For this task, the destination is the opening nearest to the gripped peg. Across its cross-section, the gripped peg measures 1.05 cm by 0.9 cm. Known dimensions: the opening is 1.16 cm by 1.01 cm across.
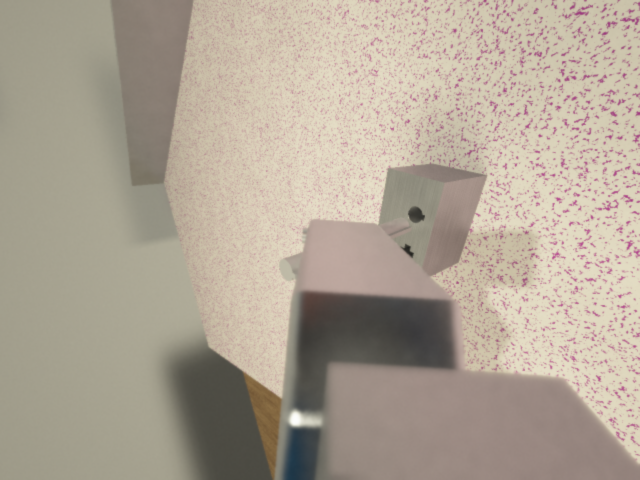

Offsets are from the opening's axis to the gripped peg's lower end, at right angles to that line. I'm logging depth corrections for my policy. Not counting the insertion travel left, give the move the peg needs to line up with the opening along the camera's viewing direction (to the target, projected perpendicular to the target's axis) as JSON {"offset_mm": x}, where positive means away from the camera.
{"offset_mm": 3.1}
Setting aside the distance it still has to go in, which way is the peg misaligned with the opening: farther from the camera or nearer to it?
Nearer
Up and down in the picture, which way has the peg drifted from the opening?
Down
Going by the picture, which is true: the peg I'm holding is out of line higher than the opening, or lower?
lower
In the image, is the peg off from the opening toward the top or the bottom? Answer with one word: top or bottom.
bottom
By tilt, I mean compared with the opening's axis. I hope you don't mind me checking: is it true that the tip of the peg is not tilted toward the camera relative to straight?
Yes
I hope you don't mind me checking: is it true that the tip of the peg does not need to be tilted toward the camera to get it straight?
No
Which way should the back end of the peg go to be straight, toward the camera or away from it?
Away from the camera, by 4°.
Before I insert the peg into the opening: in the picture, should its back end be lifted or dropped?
Lifted
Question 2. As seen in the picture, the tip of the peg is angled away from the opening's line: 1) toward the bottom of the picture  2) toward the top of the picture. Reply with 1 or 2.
2
